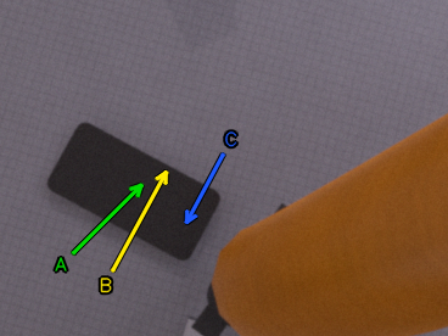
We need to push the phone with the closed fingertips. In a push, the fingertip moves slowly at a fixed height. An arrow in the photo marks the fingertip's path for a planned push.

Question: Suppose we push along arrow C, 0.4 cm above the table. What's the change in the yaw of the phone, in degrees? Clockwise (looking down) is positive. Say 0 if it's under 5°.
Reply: 24

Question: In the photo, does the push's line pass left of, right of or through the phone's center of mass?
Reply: Right of it

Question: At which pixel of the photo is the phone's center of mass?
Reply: (134, 191)

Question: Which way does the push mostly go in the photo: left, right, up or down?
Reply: down
